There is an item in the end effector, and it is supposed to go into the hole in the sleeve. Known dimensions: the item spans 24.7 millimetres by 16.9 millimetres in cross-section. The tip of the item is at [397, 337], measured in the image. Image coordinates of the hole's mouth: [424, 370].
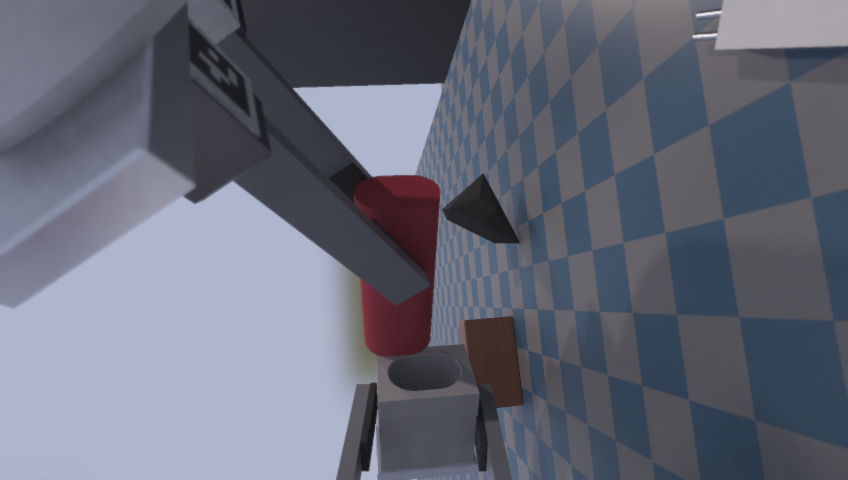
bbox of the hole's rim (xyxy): [389, 353, 460, 389]
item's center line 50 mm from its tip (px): [397, 234]
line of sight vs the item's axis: 38°
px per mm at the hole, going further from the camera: 2.0
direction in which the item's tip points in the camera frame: [-0.03, 0.76, 0.65]
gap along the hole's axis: 0.0021 m
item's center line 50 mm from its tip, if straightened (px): [396, 214]
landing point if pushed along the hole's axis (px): [397, 341]
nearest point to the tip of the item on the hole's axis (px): [425, 366]

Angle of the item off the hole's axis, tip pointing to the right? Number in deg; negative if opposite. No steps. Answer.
-1

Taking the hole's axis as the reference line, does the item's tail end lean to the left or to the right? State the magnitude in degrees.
right, 1°

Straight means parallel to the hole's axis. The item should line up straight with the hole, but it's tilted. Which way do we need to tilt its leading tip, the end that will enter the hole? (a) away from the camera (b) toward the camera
b

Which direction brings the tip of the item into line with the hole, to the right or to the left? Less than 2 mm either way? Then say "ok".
right

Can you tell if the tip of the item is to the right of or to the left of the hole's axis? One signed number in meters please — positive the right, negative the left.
-0.0099

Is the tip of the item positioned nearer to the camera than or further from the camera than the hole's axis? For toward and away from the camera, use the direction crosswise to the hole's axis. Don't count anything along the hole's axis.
further

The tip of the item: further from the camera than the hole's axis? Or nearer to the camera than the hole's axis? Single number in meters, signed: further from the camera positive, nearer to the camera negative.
0.0157

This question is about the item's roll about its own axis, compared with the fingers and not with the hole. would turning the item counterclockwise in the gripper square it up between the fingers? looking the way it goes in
yes

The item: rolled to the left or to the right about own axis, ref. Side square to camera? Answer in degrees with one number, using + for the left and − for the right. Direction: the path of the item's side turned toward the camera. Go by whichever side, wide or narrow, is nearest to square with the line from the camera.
-4
